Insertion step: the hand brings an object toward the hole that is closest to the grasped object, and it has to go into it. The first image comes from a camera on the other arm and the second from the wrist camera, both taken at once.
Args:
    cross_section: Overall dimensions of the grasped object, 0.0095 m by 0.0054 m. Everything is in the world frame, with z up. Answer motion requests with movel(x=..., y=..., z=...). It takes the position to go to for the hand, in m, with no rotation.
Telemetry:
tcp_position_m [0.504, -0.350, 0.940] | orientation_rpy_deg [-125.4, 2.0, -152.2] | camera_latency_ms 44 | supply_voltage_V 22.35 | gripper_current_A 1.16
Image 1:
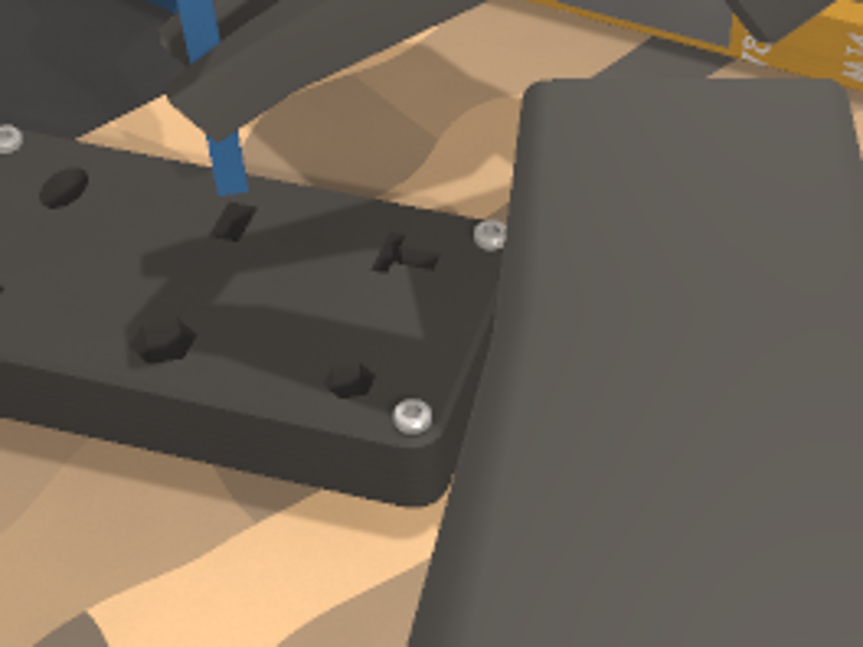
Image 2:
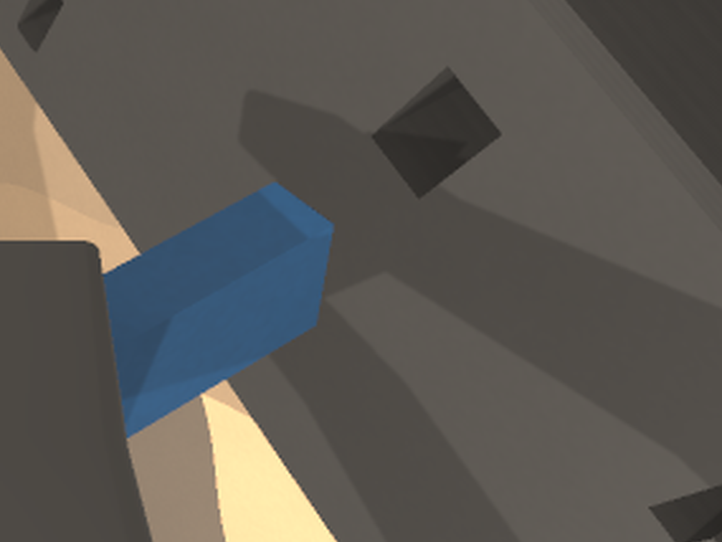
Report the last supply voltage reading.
22.35 V
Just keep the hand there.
movel(x=0.504, y=-0.350, z=0.940)
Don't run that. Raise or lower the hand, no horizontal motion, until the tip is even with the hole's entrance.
movel(x=0.504, y=-0.350, z=0.926)
